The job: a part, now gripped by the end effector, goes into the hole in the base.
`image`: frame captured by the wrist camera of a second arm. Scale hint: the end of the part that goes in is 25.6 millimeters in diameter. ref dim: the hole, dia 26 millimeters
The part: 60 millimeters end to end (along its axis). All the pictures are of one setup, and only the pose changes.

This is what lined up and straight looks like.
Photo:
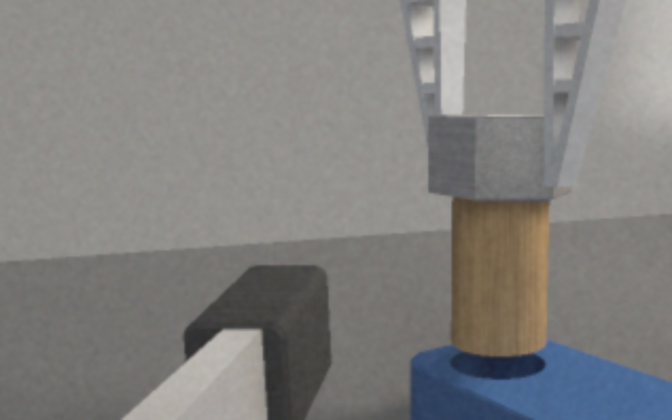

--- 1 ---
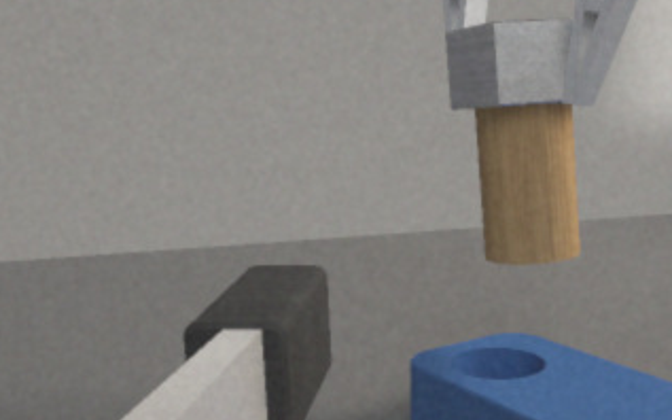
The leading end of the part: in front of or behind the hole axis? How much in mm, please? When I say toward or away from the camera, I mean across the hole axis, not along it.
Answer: Behind, 4.3 mm

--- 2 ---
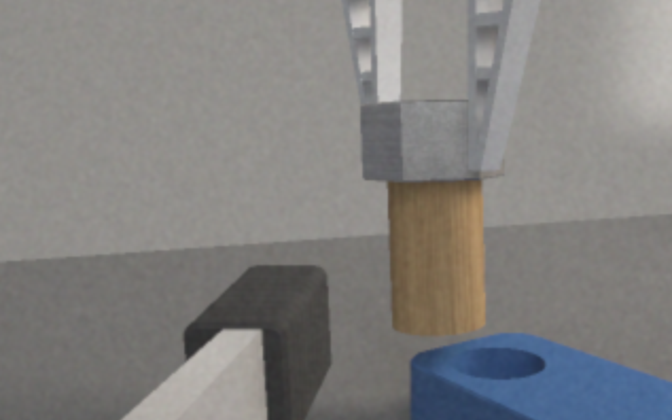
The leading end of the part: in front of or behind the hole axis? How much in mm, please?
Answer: Behind, 5.2 mm

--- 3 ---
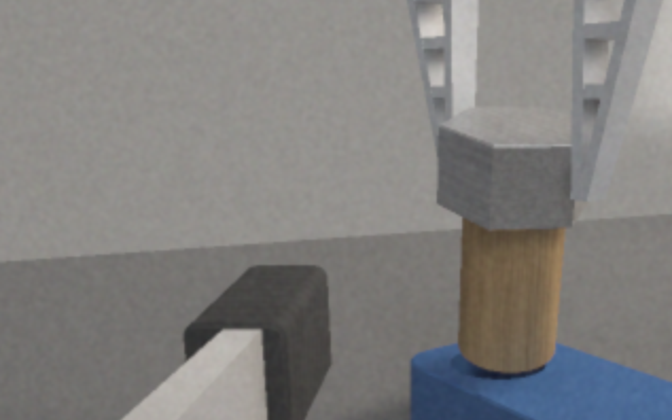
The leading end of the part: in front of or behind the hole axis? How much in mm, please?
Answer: In front, 3.6 mm

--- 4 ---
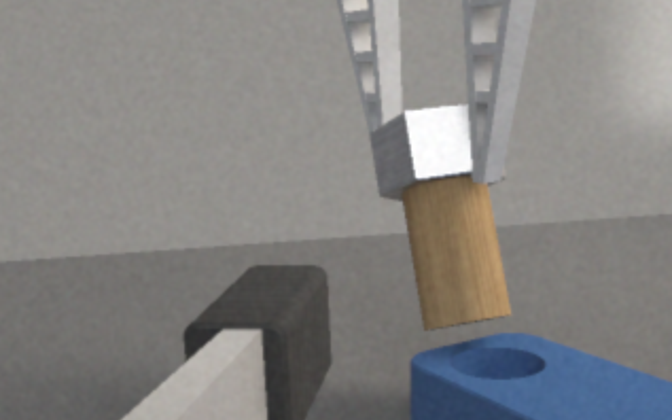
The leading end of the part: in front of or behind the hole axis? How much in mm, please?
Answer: Behind, 14.9 mm

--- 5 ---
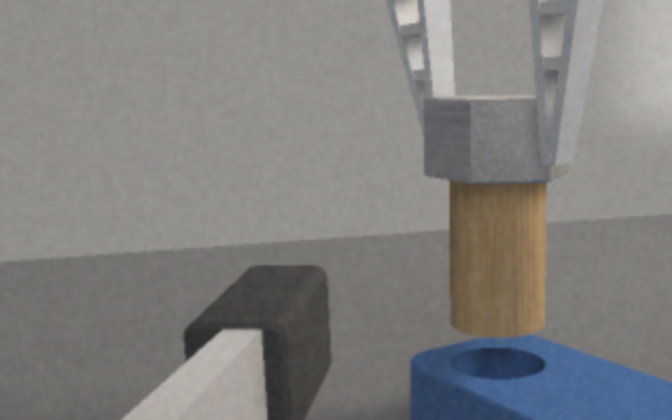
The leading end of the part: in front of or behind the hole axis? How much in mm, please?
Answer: Behind, 1.9 mm

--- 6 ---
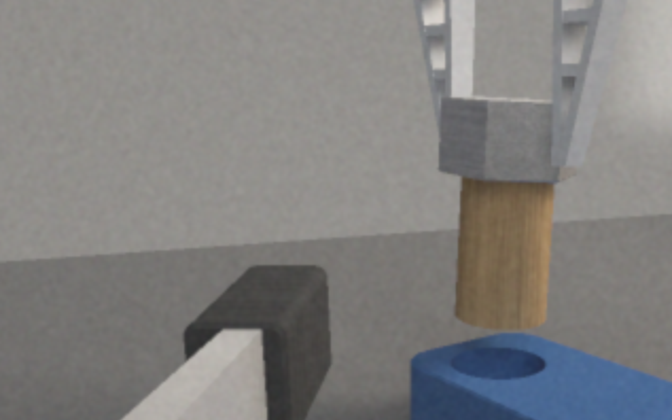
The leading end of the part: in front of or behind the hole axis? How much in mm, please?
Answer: Behind, 10.1 mm

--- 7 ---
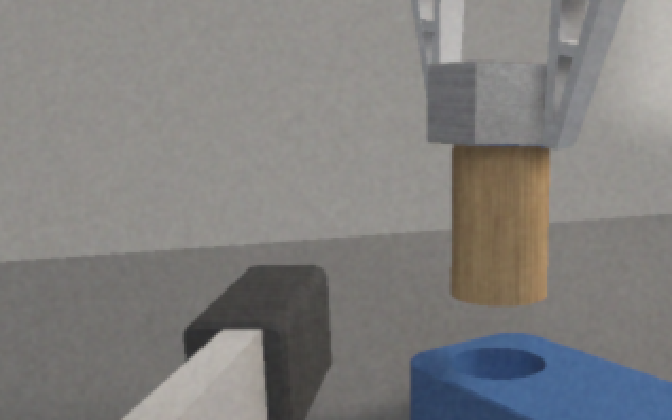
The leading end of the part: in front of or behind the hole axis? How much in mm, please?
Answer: Behind, 0.1 mm
